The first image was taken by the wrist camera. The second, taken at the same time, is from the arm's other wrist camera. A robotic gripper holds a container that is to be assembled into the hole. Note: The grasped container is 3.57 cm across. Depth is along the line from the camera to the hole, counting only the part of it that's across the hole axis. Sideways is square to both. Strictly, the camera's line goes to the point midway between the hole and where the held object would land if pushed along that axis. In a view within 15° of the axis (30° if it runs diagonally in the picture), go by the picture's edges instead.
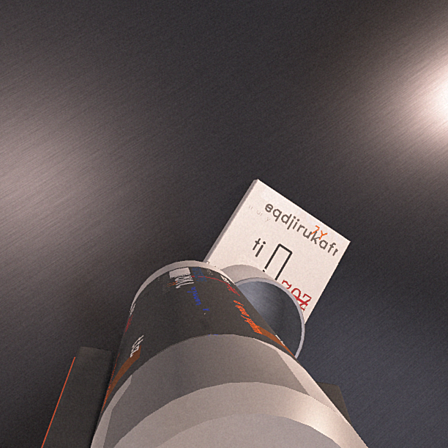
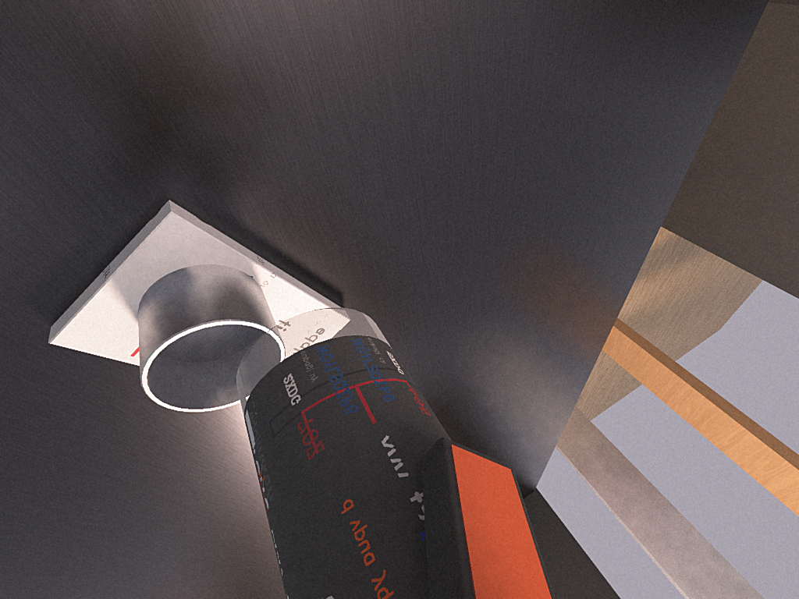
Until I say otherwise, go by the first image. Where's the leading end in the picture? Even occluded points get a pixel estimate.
(187, 317)
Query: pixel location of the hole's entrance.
(256, 330)
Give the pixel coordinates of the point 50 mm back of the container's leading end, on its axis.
(209, 422)
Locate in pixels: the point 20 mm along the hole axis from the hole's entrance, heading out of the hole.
(272, 352)
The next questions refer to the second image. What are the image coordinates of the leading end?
(312, 358)
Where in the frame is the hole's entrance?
(220, 369)
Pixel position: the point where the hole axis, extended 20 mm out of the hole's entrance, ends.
(232, 422)
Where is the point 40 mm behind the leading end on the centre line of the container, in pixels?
(382, 518)
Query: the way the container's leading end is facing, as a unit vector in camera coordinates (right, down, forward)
[-0.47, -0.62, 0.63]
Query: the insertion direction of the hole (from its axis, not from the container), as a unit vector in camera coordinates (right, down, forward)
[-0.48, -0.62, 0.63]
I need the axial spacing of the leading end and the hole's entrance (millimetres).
26 mm
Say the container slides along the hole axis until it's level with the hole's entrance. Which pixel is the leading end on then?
(283, 293)
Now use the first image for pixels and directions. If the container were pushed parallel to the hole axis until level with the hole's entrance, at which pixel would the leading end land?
(182, 294)
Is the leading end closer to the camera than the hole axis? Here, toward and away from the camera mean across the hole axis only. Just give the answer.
yes
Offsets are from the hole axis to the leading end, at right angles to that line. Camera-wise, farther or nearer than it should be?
Nearer
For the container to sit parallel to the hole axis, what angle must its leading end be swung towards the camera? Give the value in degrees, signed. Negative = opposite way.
-1
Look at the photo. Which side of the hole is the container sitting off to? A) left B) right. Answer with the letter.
A
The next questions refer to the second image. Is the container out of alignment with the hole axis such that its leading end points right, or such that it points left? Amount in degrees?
right, 1°
